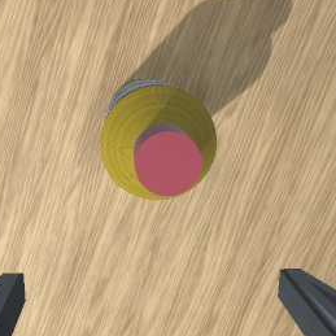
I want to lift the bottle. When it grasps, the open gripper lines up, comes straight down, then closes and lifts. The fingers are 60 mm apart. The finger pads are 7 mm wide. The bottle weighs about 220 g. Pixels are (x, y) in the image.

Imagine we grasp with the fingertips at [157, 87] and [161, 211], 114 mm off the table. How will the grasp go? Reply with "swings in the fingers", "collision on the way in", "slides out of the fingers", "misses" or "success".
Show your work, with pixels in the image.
Way in: clear.
The fingers overlap it by 22 mm from their tips.
Width at the pads: 28 mm
Once gripped, the pads press on it head-on.
Weight: about 220 g
Center of mass: [151, 131], 2 mm horizontally from the middle of where it's gripped
The pads can hold that.
Answer: success
